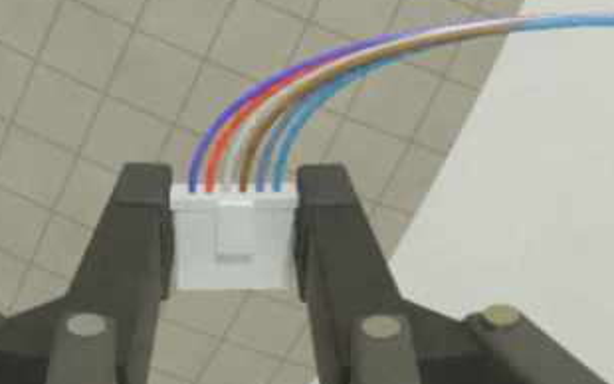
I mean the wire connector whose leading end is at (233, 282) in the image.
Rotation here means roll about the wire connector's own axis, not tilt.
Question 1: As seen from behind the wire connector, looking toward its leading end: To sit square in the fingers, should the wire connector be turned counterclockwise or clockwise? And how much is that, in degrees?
clockwise, 3°
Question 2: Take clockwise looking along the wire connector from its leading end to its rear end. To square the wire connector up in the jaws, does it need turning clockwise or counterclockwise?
counterclockwise
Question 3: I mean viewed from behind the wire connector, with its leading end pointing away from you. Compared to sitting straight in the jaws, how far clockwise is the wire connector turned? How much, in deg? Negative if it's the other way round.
-3
